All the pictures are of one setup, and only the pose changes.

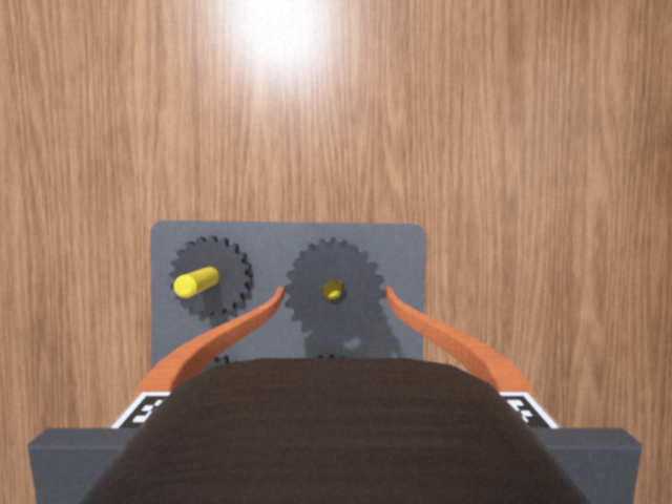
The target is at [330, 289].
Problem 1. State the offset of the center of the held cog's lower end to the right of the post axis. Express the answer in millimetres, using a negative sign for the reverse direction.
2.4
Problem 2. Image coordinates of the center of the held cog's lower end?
[334, 290]

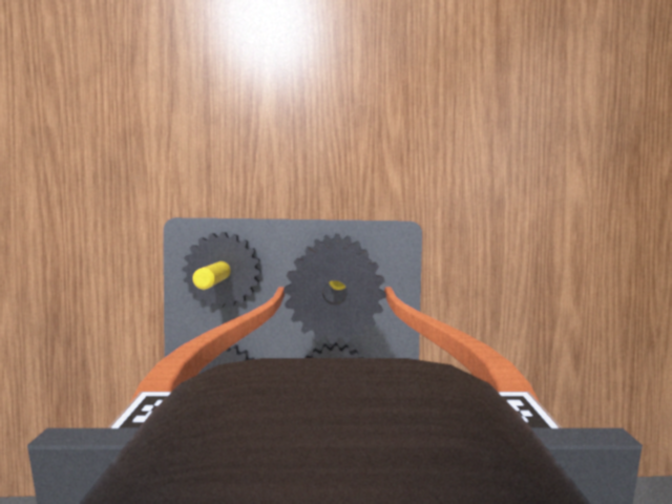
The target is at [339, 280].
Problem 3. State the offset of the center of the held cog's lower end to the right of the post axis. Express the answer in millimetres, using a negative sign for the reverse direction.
-3.5
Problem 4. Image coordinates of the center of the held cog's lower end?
[334, 290]

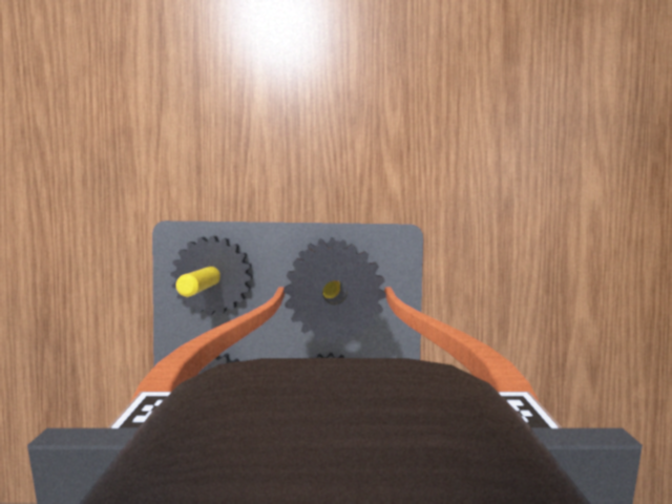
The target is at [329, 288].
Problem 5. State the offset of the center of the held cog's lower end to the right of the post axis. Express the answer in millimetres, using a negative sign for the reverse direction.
3.1
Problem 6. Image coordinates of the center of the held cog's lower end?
[334, 290]

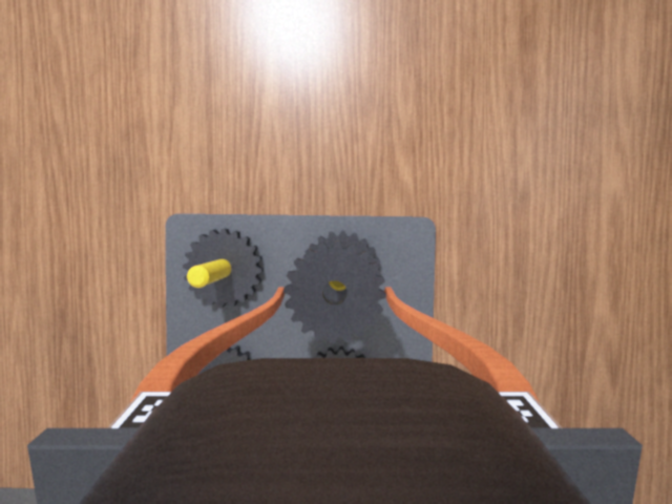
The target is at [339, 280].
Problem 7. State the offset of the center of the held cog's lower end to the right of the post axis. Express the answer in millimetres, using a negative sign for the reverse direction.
-2.3
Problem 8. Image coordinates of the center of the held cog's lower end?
[334, 290]

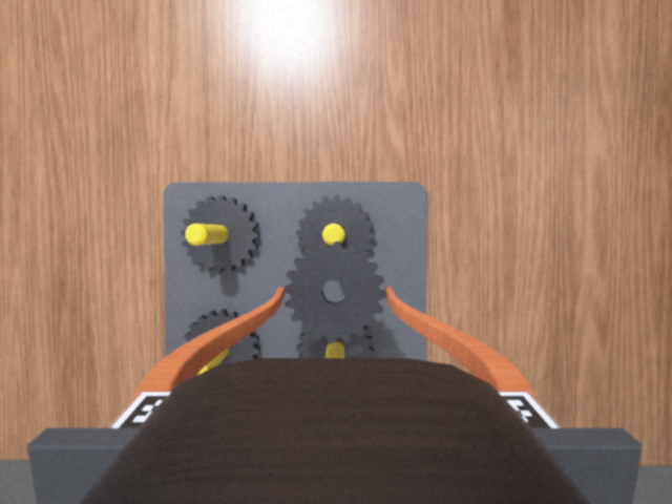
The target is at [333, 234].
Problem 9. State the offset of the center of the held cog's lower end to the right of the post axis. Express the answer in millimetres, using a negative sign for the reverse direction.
1.3
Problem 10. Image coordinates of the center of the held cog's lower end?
[335, 290]

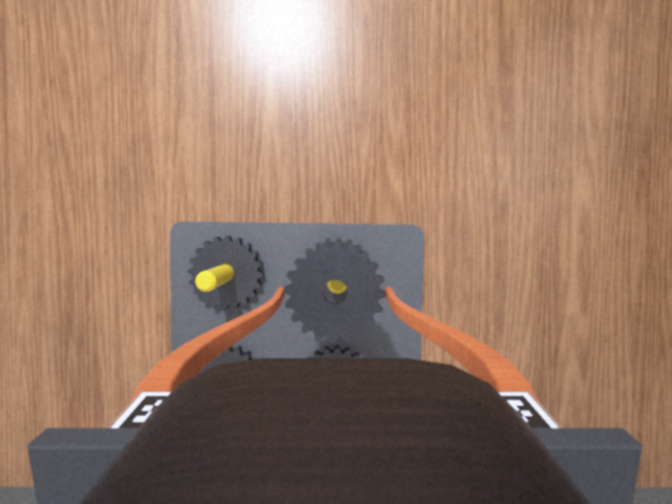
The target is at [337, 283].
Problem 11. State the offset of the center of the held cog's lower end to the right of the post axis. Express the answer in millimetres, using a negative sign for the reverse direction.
-1.6
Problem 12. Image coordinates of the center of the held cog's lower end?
[334, 290]

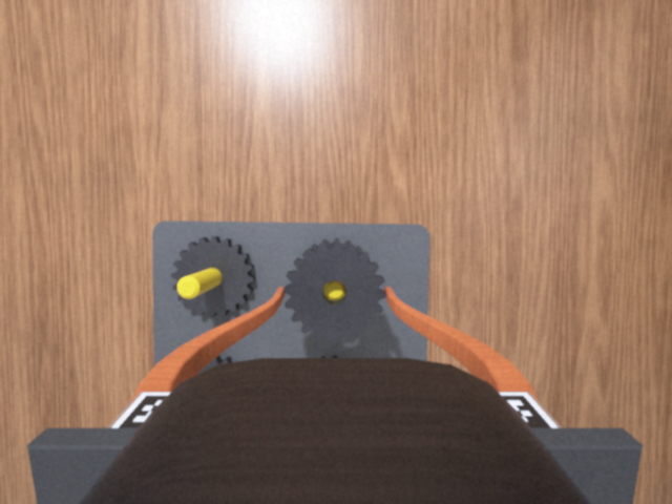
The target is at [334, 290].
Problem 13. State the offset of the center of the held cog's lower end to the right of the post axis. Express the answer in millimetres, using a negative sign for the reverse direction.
0.0
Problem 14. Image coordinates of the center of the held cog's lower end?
[334, 290]

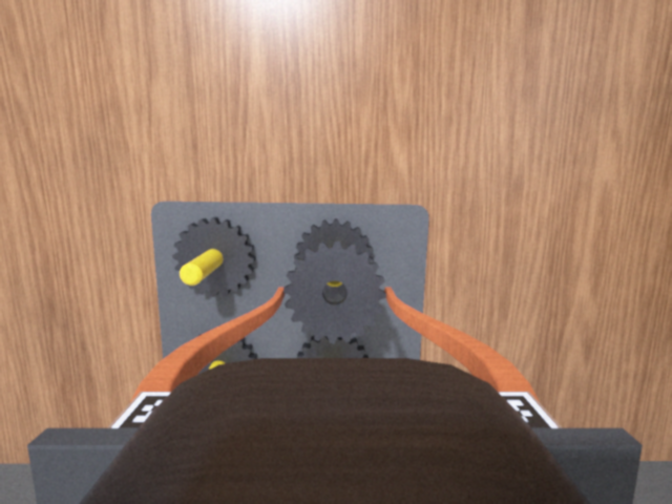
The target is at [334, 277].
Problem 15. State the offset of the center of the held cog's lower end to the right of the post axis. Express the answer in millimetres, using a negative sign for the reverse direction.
0.0
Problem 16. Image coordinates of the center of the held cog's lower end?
[334, 290]
